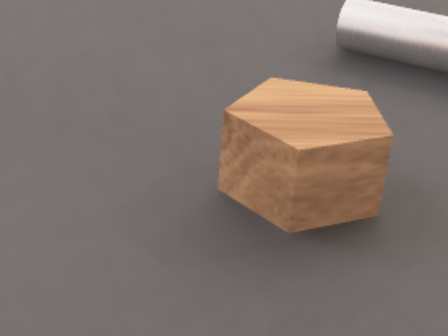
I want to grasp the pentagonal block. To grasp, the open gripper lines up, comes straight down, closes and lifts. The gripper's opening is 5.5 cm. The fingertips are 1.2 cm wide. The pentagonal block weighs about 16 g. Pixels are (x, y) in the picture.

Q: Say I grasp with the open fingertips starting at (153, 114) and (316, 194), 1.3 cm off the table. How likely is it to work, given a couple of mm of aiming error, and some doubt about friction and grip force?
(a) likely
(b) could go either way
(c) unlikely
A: b
